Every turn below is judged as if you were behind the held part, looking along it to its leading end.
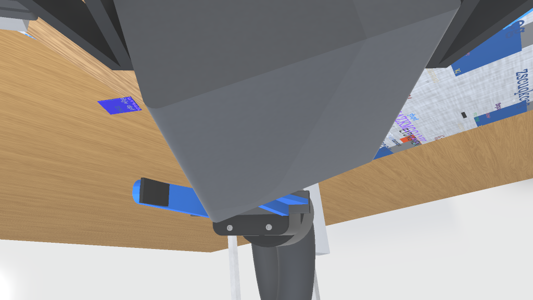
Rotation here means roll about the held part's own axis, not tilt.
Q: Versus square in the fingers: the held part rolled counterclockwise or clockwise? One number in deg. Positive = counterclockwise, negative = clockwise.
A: 22
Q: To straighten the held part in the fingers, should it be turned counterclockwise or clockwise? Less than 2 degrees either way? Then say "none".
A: Clockwise
